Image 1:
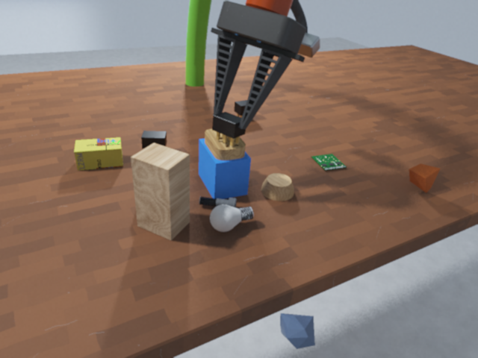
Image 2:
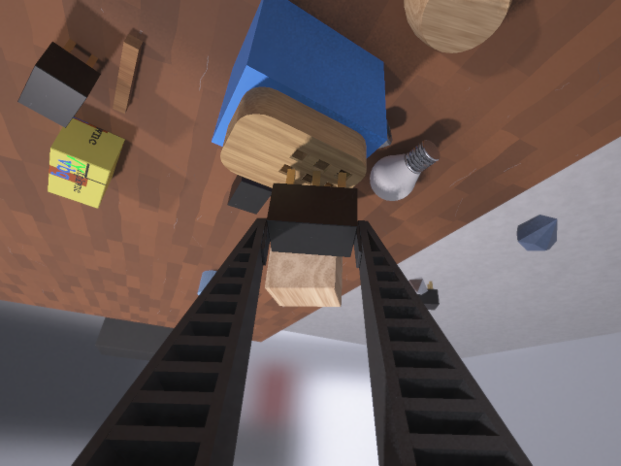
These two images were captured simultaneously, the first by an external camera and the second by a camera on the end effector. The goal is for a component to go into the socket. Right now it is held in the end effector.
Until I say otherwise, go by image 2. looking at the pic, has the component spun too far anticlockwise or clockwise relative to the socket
anticlockwise
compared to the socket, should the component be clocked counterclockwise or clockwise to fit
clockwise
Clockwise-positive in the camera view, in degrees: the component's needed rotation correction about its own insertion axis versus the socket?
29.6°
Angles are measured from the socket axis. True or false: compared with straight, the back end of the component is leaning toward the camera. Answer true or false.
true
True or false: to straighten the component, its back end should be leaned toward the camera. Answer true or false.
false
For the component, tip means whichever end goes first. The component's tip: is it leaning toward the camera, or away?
away
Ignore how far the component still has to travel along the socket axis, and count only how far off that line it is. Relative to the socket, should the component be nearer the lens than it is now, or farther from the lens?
Nearer
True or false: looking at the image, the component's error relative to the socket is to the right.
True
